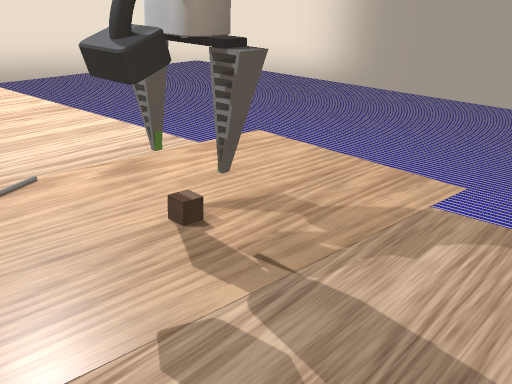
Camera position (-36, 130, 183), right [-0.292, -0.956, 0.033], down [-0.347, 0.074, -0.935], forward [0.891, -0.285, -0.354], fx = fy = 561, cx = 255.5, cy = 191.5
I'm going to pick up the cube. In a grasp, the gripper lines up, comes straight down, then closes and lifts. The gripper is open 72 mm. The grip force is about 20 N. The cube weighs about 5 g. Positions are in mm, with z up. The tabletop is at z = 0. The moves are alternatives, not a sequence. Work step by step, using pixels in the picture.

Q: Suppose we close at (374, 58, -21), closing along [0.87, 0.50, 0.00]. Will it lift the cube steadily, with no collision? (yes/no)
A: Open fingertips: (157, 230) and (215, 258)
Their height above the table: -21 mm
Way in: a finger hits the table at (212, 236).
Answer: no

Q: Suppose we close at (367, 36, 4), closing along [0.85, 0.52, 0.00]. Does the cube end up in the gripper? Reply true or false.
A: Open fingertips: (183, 204) and (246, 230)
Their height above the table: 4 mm
Way in: clear.
The fingers overlap it by 16 mm from their tips.
They meet a corner or a slope.
That's too steep for friction to hold.
Answer: false

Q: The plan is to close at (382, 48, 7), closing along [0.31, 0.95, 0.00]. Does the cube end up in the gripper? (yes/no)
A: Open fingertips: (150, 206) and (238, 209)
Their height above the table: 7 mm
Way in: clear.
The fingers overlap it by 14 mm from their tips.
They meet a corner or a slope.
That's too steep for friction to hold.
Answer: no

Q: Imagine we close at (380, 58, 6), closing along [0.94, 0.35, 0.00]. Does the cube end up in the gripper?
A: Open fingertips: (161, 197) and (207, 226)
Their height above the table: 6 mm
Way in: clear.
The fingers overlap it by 15 mm from their tips.
Width at the pads: 20 mm
Once gripped, the pads press on it about 5° from head-on.
Weight: about 5 g
Center of mass: (185, 207), 0 mm horizontally from the middle of where it's gripped
The pads can hold that.
Answer: Yes.

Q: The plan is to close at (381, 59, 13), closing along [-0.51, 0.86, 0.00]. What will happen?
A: Open fingertips: (146, 214) and (214, 191)
Their height above the table: 13 mm
Way in: clear.
The fingers overlap it by 7 mm from their tips.
Width at the pads: 20 mm
Once gripped, the pads press on it head-on.
Weight: about 5 g
Center of mass: (185, 207), 4 mm horizontally from the middle of where it's gripped
The pads can hold that.
Answer: It's held firmly, and lifts cleanly.

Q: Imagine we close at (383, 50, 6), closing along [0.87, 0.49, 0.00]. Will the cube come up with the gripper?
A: Open fingertips: (165, 196) and (222, 221)
Their height above the table: 6 mm
Way in: clear.
The fingers overlap it by 15 mm from their tips.
Width at the pads: 20 mm
Once gripped, the pads press on it head-on.
Weight: about 5 g
Center of mass: (185, 207), 9 mm horizontally from the middle of where it's gripped
The pads can hold that.
Answer: Yes.
